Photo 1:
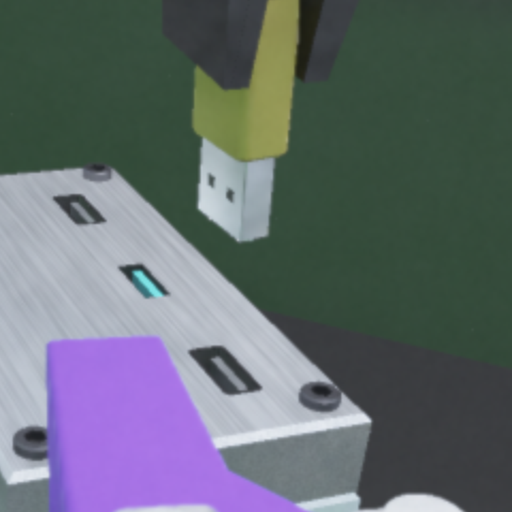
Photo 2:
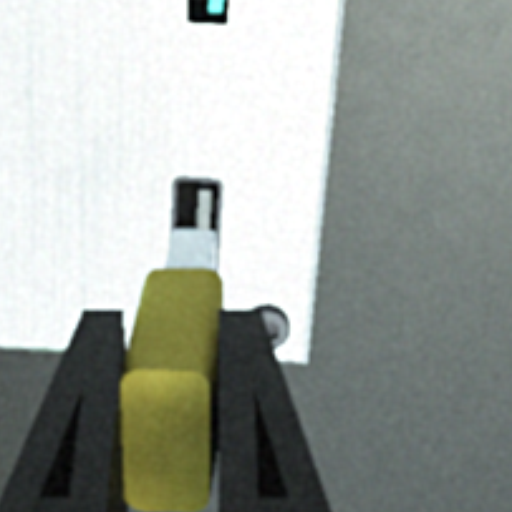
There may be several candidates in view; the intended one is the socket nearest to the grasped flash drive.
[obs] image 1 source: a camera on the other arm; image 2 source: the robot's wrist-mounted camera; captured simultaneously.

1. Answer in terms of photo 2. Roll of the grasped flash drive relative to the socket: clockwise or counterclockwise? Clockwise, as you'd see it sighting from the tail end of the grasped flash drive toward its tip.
Counterclockwise
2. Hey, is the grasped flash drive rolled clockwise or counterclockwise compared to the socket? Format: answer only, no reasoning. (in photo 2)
Counterclockwise
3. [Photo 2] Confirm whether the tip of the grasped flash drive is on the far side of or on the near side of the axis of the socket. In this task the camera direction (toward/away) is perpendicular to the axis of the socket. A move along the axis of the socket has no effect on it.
Near side
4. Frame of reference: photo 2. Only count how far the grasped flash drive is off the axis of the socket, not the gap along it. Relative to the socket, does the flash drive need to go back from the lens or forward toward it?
Back from the lens, 3.2 mm.
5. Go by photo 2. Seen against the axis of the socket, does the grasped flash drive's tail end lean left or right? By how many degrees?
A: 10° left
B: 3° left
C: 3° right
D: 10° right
B
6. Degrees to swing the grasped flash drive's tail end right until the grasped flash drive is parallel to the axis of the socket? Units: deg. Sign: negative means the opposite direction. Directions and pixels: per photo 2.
3
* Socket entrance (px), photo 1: (224, 369)
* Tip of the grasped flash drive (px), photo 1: (232, 222)
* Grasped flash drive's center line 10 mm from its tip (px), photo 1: (237, 155)
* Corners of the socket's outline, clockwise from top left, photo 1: (191, 351), (220, 347), (259, 388), (228, 393)
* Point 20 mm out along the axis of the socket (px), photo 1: (241, 246)
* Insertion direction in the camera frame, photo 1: [-0.05, 0.85, 0.53]
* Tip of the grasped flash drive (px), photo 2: (193, 283)
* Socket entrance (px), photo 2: (195, 231)
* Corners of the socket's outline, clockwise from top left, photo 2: (176, 179), (219, 182), (213, 280), (172, 278)
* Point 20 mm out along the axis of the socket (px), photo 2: (193, 302)
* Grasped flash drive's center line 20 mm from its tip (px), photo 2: (178, 372)
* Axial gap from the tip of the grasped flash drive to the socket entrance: 22.2 mm
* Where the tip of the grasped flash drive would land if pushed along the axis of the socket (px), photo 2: (195, 206)
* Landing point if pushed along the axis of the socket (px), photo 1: (214, 359)
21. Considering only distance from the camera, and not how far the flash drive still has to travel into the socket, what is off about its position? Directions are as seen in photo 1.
It is too far from the camera
